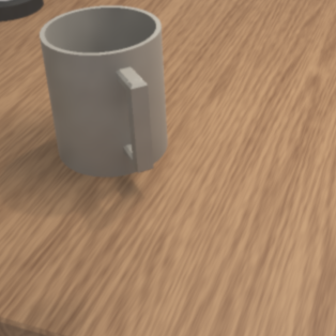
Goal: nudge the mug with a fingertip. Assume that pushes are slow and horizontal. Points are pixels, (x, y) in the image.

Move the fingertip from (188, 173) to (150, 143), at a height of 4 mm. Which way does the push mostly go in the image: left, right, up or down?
left

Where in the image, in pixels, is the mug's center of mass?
(111, 101)

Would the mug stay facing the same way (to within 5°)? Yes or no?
No
